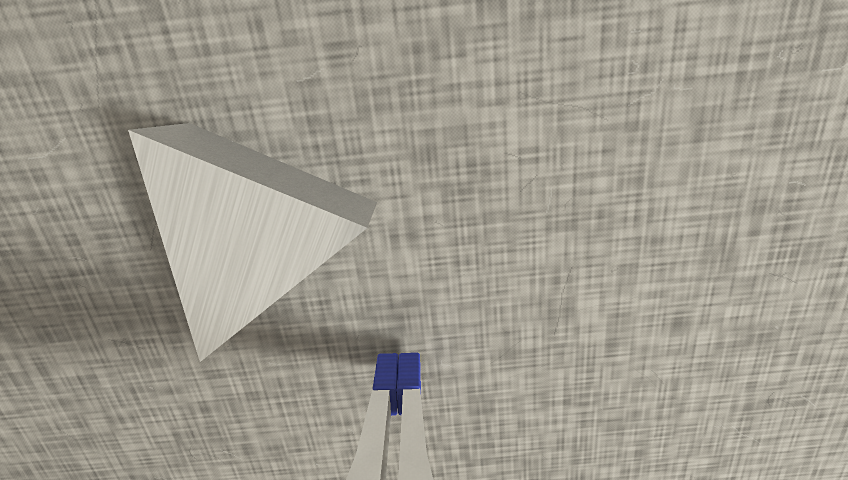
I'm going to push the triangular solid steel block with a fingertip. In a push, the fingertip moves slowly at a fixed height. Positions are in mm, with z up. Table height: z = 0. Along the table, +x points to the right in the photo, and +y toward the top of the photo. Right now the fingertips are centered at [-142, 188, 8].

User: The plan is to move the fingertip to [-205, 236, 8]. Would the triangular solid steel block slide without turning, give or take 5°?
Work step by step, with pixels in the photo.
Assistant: The push goes from [399, 365] to [217, 254].
In the photo, it goes mostly left.
The center of mass is at [253, 232]. Projected to the push's height, it's at [261, 226].
The push's line passes below the center of mass.
Pushing left, below the center of mass, turns it clockwise.
Answer: No
